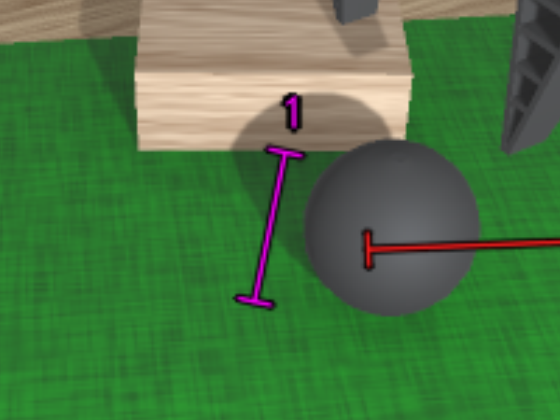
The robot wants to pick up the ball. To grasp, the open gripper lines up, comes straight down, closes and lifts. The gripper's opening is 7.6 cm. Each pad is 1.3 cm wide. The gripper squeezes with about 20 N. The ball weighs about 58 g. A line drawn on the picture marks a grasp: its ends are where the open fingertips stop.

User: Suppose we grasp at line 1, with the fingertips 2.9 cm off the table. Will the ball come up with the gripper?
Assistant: No.
